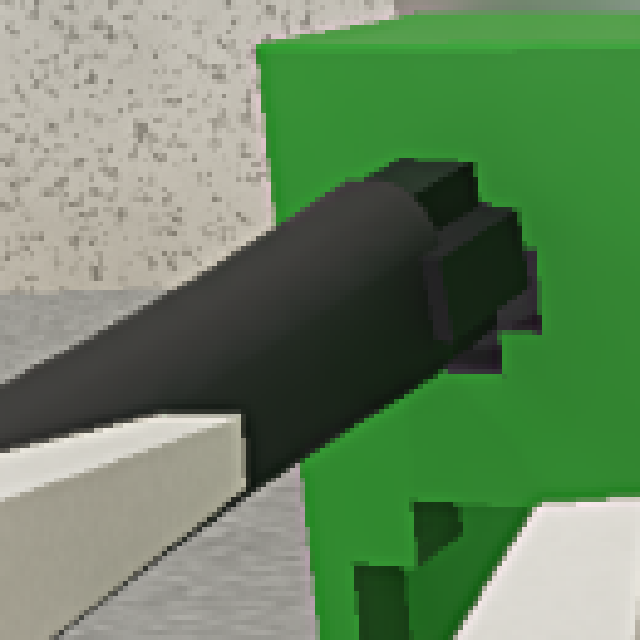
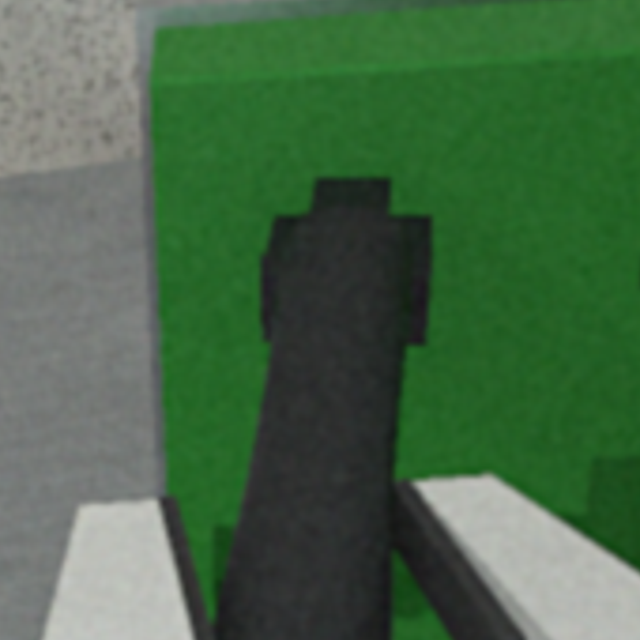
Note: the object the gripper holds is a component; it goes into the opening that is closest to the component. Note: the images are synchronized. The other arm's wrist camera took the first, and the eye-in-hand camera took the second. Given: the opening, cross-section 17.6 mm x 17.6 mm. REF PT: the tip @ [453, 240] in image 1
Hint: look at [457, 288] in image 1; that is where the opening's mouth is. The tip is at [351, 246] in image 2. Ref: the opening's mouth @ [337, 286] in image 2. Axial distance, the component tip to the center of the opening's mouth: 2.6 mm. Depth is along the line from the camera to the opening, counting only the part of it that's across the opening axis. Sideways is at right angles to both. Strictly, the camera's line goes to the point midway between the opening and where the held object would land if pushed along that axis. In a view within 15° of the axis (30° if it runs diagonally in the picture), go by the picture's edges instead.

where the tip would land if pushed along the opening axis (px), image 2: [348, 239]
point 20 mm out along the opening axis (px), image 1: [366, 333]
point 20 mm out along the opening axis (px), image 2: [356, 348]

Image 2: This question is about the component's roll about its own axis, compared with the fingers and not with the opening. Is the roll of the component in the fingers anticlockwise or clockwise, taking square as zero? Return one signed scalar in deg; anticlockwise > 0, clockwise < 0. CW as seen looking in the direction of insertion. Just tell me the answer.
+2
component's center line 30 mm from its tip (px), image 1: [268, 357]

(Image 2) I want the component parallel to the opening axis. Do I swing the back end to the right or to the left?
right

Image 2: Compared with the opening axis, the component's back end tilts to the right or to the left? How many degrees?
left, 11°

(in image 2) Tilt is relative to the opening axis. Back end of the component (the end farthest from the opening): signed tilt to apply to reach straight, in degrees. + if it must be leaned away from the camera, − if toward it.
-6°

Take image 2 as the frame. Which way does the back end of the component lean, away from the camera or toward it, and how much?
Away from the camera, 6 degrees.
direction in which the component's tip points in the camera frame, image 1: [0.43, -0.46, 0.78]
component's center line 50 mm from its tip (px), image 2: [319, 516]

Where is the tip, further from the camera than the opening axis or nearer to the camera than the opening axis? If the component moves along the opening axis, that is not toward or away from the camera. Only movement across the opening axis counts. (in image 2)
nearer

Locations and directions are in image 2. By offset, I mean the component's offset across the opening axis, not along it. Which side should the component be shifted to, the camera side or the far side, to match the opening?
The far side, 4.7 mm.
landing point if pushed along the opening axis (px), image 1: [464, 236]
